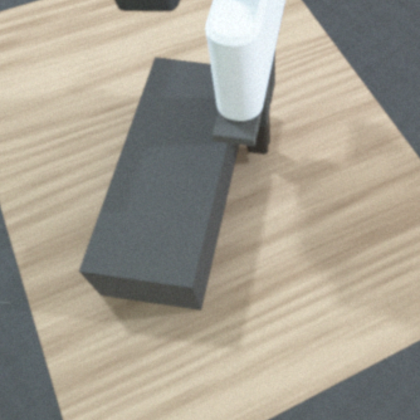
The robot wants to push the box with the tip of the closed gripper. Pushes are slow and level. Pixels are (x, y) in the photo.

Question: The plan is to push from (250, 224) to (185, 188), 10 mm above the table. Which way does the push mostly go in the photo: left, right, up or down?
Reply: left

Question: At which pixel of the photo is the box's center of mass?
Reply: (176, 175)

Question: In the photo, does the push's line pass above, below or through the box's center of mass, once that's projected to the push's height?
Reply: Through it

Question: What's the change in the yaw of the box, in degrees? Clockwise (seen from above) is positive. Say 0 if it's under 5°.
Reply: 0
